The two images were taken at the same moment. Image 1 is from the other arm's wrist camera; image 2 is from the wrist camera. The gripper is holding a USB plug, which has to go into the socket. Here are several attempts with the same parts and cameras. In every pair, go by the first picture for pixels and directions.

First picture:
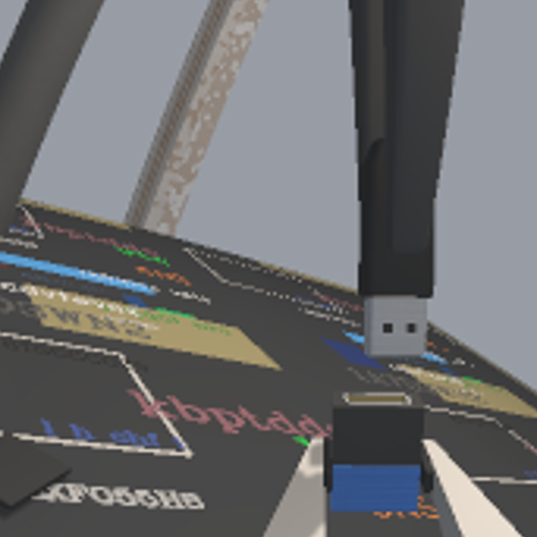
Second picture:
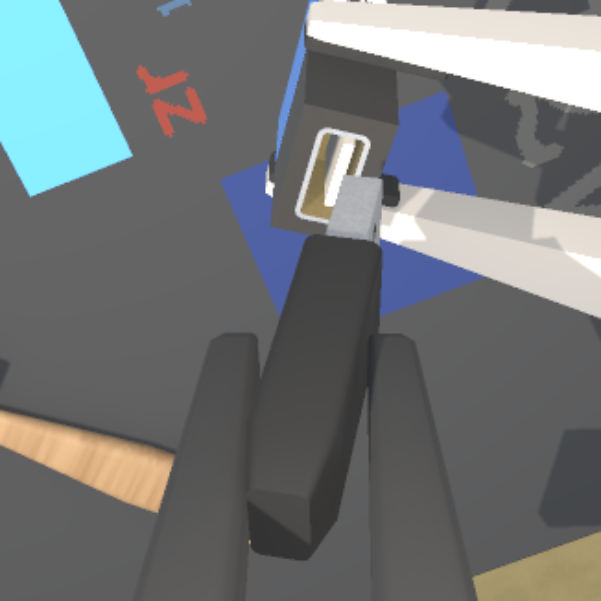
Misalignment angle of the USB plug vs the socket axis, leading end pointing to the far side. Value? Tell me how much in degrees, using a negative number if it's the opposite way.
-10
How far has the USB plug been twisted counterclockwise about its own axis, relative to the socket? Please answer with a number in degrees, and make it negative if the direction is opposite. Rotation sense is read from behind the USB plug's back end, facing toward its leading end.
15
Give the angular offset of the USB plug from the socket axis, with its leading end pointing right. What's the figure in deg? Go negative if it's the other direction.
1
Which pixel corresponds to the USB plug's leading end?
(394, 355)

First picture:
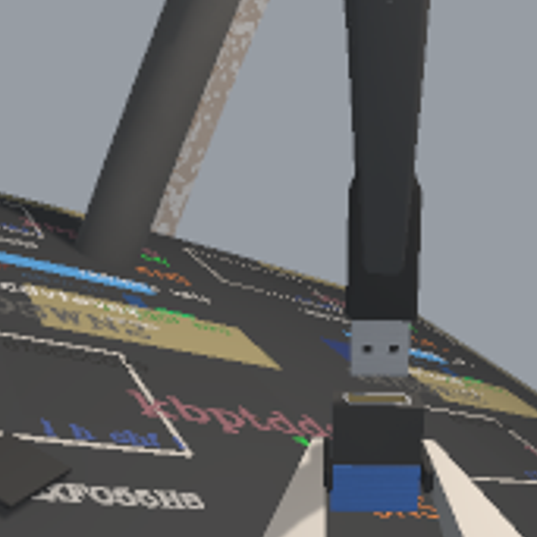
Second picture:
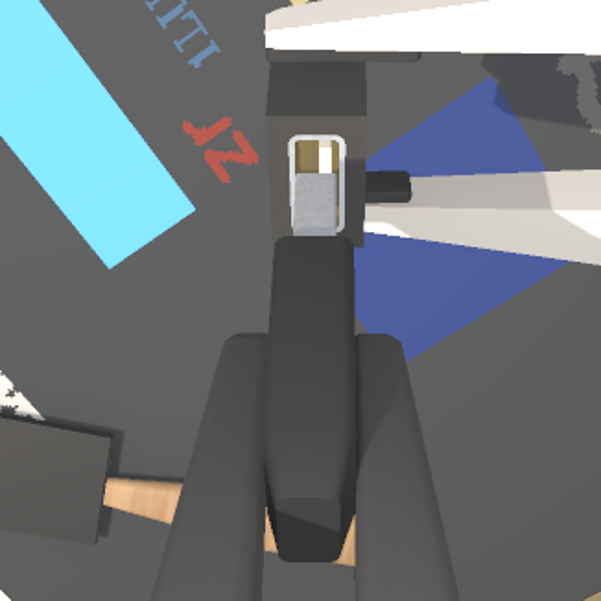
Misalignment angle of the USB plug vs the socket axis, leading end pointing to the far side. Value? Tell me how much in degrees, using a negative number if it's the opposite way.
0
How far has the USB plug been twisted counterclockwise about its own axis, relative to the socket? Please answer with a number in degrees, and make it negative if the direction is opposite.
0
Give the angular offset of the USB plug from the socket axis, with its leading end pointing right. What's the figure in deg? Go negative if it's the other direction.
0
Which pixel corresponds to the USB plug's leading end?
(378, 373)
